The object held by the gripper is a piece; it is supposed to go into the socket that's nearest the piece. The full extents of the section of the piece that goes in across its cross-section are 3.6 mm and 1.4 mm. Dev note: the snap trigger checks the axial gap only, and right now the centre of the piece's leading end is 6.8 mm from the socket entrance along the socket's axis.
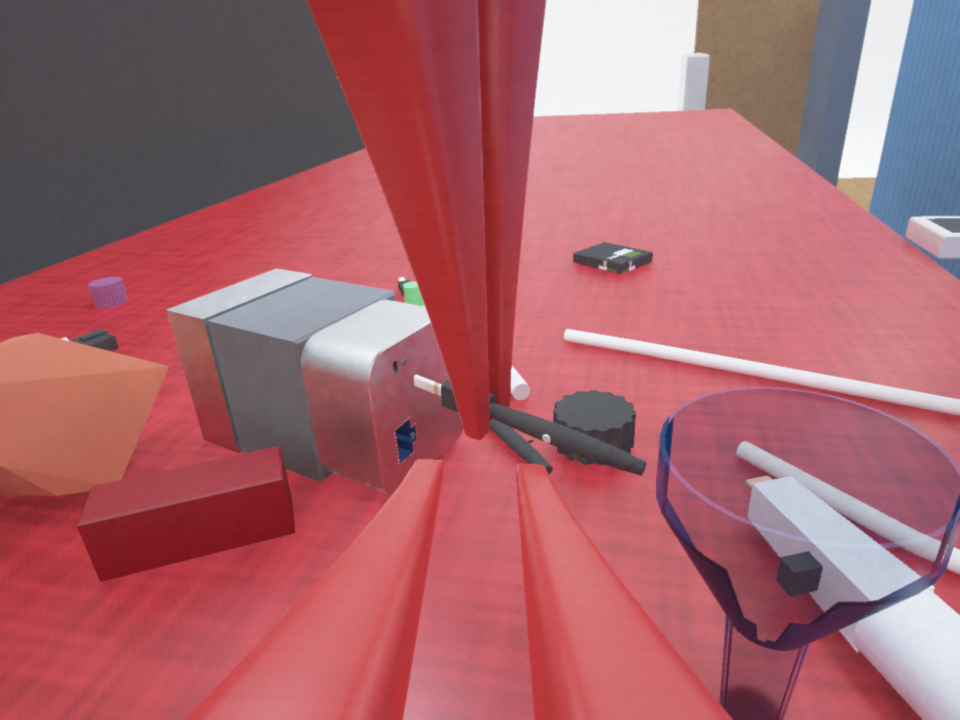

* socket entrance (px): (395, 367)
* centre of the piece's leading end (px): (415, 380)
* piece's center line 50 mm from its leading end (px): (578, 443)
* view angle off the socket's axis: 53 degrees
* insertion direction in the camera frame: [-0.85, -0.19, 0.49]
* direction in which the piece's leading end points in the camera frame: [-0.84, -0.29, 0.45]
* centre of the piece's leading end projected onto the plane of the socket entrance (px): (396, 375)

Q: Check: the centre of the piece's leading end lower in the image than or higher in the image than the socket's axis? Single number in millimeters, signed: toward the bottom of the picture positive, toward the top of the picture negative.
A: 2

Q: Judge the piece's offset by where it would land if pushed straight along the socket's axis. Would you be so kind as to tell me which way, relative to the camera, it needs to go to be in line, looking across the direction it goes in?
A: Toward the camera

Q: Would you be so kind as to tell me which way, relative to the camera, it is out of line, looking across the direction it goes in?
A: Away from the camera

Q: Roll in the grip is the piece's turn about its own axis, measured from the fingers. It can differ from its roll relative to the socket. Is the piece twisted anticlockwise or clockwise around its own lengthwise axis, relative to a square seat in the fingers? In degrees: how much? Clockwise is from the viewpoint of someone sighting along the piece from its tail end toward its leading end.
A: Can't tell exactly from this view: probably between 14 degrees clockwise and 17 degrees anticlockwise. I'd look again from closer, or from another side.

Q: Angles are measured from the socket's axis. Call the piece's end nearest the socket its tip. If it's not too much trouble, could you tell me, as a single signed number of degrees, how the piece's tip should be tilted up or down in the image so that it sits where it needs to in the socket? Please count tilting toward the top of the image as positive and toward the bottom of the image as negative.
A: -6°

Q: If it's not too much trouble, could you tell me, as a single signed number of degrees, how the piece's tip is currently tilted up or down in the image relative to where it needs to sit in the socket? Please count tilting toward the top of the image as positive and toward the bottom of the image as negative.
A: +6°

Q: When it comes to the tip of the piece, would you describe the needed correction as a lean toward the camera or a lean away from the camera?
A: Away

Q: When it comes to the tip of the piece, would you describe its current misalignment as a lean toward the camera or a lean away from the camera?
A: Toward

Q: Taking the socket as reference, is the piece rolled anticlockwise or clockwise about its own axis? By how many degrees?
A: Hard to tell from this view: somewhere between 3 degrees clockwise and 28 degrees anticlockwise. I'd look again from closer, or from another side.
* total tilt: 7 degrees
